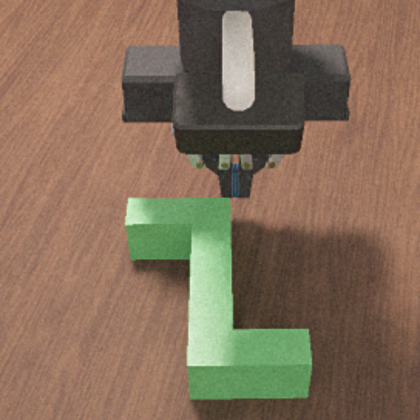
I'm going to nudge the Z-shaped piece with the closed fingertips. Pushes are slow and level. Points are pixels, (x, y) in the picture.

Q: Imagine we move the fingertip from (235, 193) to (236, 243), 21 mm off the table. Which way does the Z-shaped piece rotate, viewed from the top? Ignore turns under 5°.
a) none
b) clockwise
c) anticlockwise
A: a
